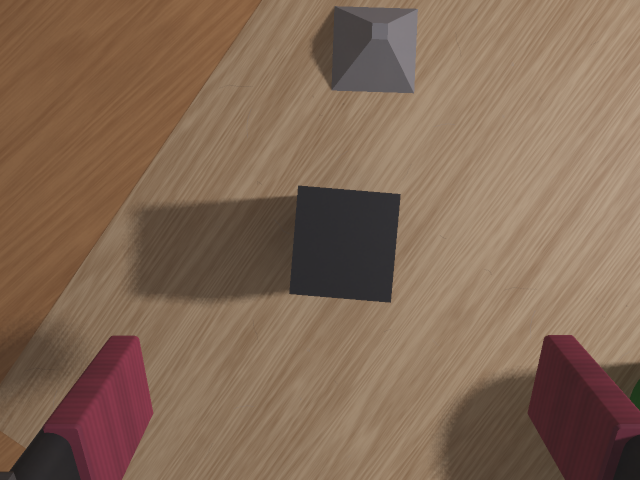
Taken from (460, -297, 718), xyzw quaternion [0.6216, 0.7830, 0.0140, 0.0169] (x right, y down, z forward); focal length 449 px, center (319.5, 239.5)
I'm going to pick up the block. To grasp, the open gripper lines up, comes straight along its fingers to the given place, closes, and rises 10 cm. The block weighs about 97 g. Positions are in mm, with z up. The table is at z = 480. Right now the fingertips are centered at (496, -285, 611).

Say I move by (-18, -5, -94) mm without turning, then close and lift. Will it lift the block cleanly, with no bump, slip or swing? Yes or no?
Yes

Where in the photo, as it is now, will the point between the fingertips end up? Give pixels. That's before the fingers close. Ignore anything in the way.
(331, 263)

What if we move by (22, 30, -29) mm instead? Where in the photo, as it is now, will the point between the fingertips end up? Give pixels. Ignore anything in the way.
(415, 433)

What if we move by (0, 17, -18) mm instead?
(395, 367)

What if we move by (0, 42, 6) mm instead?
(519, 426)
